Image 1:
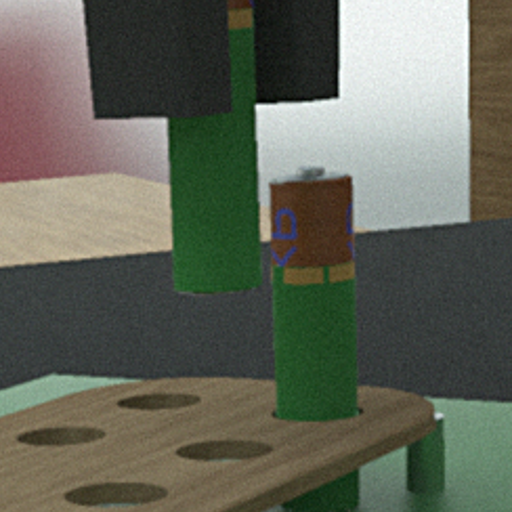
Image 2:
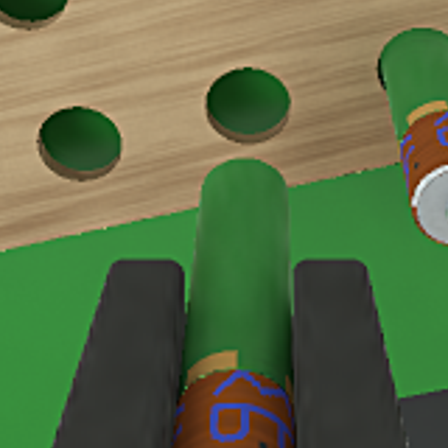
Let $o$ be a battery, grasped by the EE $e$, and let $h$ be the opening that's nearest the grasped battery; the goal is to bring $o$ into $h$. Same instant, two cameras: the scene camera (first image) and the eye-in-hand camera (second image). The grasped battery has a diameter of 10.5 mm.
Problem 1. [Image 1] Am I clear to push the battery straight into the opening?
Yes. It's lined up and straight, so push it straight in.
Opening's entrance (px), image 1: (223,450)
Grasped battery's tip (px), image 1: (218,288)
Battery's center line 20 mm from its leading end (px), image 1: (211,122)
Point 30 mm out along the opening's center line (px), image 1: (214,207)
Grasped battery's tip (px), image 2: (244,194)
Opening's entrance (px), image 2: (248,106)
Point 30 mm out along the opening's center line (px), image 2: (242,247)
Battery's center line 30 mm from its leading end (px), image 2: (236,391)
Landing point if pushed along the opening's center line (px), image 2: (248,106)
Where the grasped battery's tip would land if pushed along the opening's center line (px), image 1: (224,450)
